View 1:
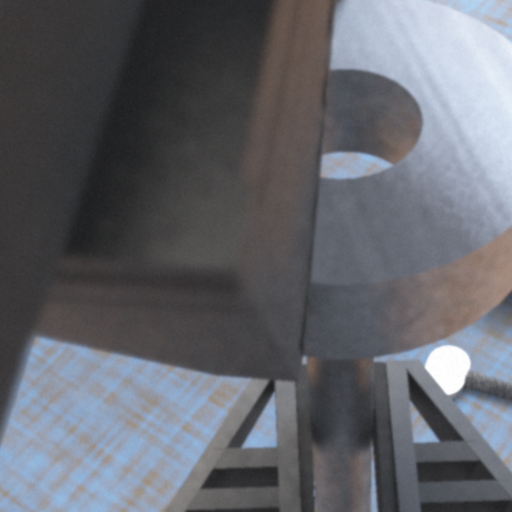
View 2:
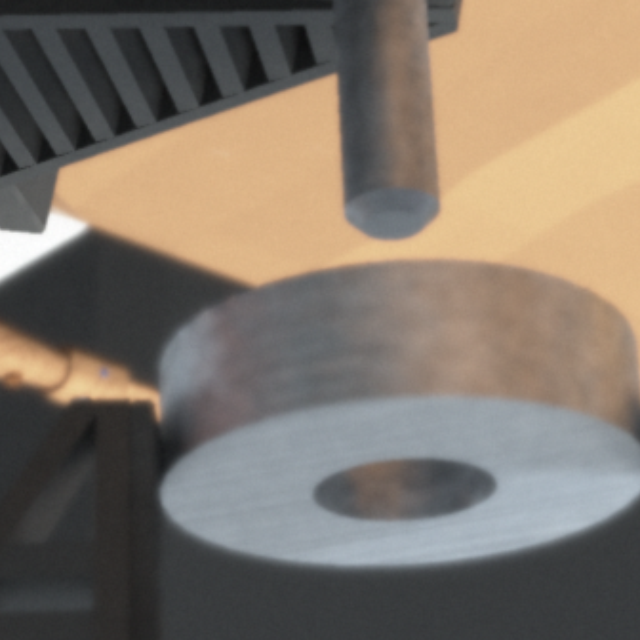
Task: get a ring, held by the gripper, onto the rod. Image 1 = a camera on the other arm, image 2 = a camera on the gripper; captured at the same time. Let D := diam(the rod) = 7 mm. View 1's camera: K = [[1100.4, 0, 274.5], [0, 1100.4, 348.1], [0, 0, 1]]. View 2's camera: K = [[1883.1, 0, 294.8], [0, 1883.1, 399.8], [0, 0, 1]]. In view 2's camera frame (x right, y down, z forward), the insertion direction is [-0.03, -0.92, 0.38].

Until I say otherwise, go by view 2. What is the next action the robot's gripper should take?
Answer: It's lined up and straight, so guide it straight on.
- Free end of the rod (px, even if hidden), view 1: (338, 278)
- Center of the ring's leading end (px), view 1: (344, 203)
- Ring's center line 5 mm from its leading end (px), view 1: (343, 161)
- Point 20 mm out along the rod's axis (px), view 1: (334, 118)
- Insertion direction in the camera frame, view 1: [0.06, 0.58, 0.81]
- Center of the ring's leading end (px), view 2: (396, 364)
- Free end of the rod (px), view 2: (393, 226)
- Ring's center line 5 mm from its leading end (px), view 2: (400, 431)
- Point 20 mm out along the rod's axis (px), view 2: (409, 488)
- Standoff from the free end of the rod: 10.6 mm
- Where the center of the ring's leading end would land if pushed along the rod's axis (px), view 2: (388, 231)
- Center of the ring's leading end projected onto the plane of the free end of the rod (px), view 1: (345, 281)
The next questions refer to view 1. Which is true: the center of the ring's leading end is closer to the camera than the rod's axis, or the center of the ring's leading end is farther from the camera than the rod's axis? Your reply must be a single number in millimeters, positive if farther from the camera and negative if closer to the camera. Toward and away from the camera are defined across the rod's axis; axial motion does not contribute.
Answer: -0.4
